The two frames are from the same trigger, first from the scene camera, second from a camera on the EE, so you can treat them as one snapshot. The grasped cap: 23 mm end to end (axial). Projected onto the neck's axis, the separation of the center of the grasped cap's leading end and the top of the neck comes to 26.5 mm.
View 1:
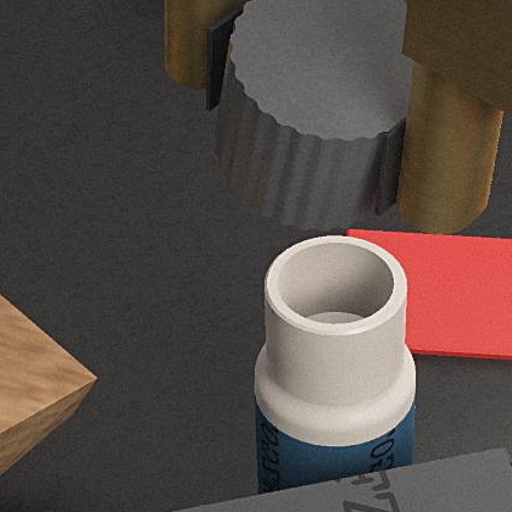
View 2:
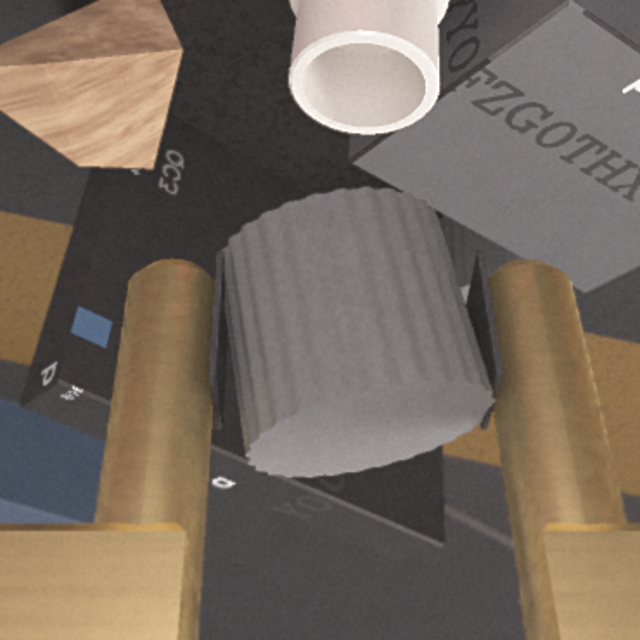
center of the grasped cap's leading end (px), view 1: (311, 147)
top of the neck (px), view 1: (335, 282)
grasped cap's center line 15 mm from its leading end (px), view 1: (326, 87)
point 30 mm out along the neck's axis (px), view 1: (336, 132)
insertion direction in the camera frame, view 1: [0.00, 0.72, 0.70]
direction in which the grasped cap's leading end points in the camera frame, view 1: [-0.14, 0.51, 0.85]
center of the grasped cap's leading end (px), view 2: (329, 247)
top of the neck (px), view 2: (363, 86)
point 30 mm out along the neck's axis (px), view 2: (355, 266)
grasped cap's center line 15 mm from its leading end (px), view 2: (356, 364)
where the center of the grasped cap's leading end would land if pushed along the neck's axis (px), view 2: (340, 92)
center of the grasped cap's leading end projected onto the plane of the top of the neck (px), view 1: (312, 278)
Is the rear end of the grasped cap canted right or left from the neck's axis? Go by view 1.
right
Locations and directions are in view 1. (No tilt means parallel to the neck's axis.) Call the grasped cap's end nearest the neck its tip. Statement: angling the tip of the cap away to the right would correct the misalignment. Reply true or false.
true
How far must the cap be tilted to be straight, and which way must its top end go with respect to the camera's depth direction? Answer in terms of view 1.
15 degrees, top end away from the camera
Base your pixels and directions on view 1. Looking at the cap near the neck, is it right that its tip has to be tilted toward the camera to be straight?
Yes
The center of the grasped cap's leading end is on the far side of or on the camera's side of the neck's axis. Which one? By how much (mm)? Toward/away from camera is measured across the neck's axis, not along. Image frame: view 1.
1 mm to the far side
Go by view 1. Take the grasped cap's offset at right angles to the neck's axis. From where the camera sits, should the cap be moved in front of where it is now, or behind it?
in front
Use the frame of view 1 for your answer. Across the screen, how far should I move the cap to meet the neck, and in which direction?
4 mm to the right
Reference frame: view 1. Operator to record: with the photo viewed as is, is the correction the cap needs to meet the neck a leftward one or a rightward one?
Rightward
